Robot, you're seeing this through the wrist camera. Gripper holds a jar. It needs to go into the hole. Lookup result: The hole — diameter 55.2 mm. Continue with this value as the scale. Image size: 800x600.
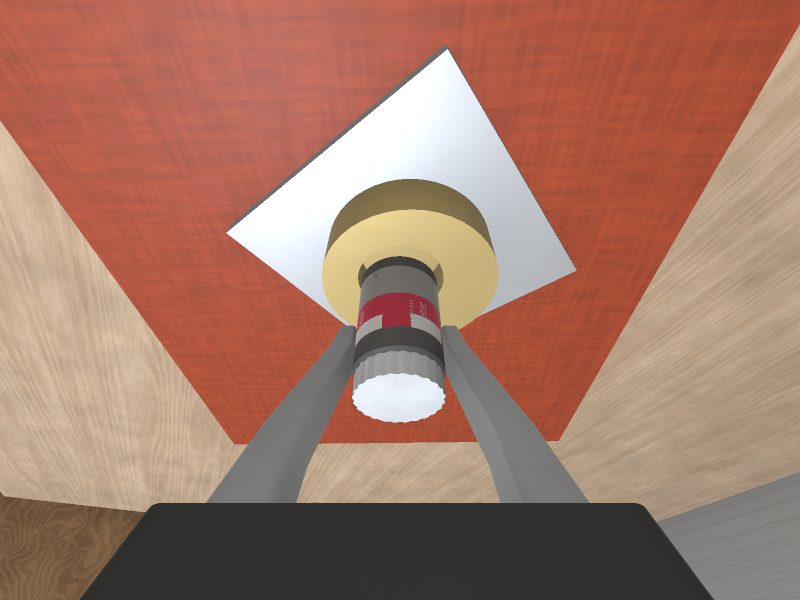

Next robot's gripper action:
Move the jar 8.3 mm farther from the camera. Then slide it straight in.
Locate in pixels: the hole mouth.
(400, 280)
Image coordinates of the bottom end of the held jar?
(399, 283)
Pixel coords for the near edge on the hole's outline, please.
(400, 245)
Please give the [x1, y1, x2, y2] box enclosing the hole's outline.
[358, 245, 443, 309]
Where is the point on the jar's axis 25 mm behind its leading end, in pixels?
(399, 313)
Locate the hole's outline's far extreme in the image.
(400, 309)
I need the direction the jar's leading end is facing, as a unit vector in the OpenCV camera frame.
[0.00, -0.71, 0.71]
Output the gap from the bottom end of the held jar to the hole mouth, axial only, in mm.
12.2
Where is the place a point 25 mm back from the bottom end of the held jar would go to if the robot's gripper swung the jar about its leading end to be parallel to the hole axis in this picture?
(399, 313)
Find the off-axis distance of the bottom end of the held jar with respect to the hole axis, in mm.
8.4
